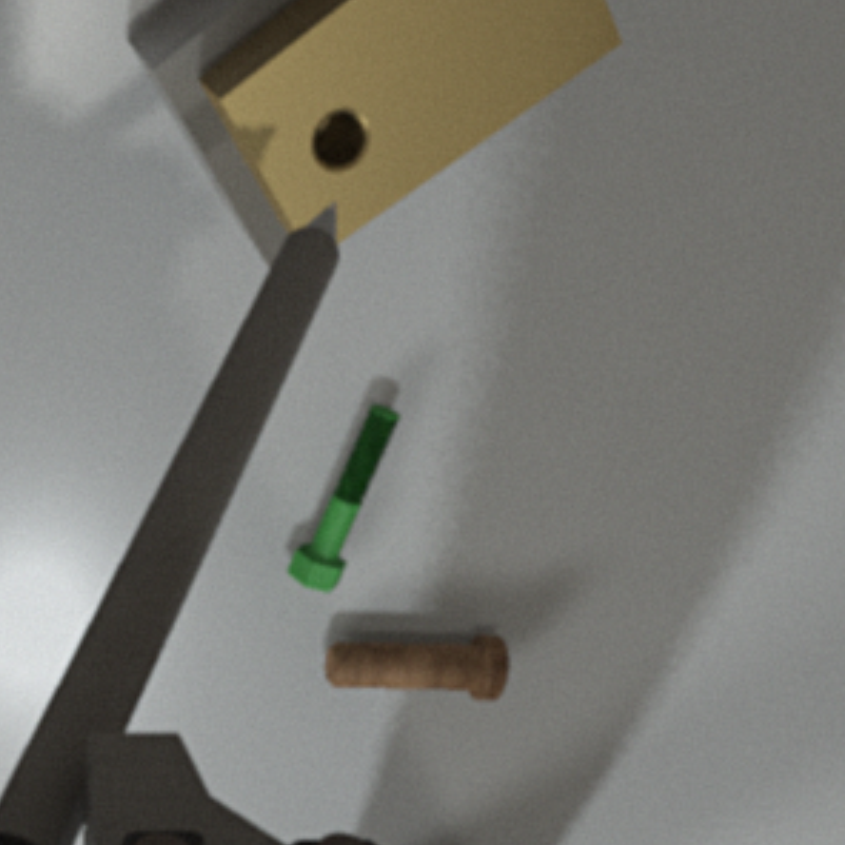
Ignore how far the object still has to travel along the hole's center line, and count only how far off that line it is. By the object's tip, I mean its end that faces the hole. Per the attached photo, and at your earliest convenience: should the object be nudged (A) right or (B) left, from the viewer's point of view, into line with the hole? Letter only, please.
A

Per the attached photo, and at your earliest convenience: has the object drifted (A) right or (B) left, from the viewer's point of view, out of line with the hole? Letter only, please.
B

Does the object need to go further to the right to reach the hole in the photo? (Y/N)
Y

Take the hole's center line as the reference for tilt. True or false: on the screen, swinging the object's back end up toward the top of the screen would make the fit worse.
False

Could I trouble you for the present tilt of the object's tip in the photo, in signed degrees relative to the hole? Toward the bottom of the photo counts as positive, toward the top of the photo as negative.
-17°

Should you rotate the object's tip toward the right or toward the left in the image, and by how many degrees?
Toward the left, 22°

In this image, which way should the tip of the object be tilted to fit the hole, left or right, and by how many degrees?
Left, 22 degrees

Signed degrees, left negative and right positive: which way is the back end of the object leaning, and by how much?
-22°
